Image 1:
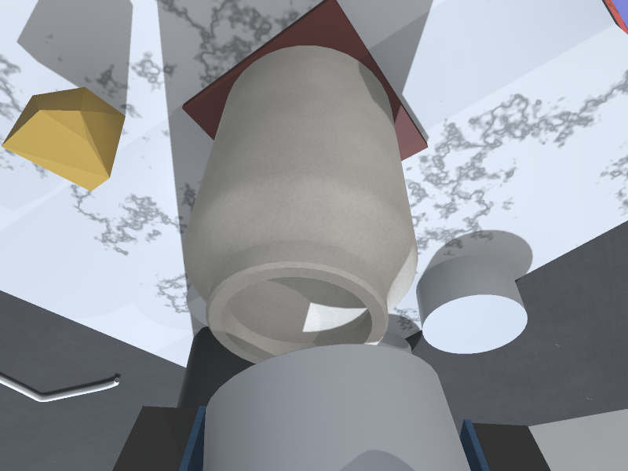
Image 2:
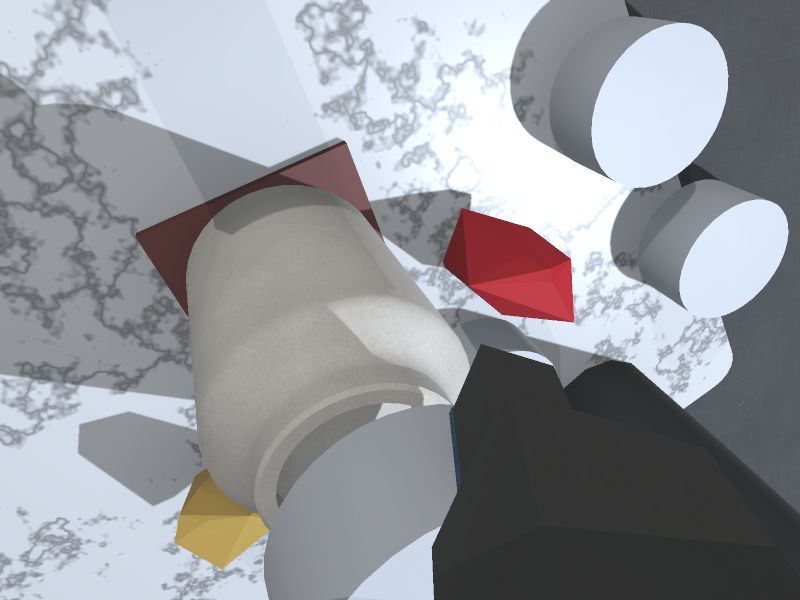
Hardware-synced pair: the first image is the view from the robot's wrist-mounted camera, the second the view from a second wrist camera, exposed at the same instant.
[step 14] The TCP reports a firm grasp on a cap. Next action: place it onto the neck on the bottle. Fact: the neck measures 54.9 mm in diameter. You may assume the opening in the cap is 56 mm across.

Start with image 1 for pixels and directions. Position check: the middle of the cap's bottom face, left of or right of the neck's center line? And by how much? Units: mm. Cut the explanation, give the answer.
right, 8.5 mm
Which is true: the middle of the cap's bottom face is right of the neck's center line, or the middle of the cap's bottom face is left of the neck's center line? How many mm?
right, 8.5 mm
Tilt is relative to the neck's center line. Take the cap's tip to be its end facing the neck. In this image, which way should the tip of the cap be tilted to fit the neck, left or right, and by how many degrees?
Right, 8 degrees
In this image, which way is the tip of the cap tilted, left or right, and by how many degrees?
Left, 8 degrees
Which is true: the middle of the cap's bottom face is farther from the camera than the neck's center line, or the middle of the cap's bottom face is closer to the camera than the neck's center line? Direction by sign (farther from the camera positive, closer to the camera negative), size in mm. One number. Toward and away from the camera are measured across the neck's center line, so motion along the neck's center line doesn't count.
-0.4
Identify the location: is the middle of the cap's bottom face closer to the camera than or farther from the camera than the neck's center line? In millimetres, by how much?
closer, 0.4 mm
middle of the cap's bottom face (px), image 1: (324, 409)
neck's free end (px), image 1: (296, 326)
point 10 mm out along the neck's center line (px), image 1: (295, 355)
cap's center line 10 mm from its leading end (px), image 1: (330, 448)
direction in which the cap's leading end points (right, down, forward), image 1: [-0.12, -0.69, 0.72]
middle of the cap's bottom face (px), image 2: (412, 534)
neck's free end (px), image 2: (367, 476)
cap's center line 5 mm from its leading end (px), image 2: (421, 551)
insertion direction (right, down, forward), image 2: [-0.32, -0.47, 0.82]
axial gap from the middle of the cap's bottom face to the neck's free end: 25.9 mm
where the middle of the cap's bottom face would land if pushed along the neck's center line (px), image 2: (375, 450)
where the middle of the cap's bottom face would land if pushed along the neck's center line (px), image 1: (325, 326)
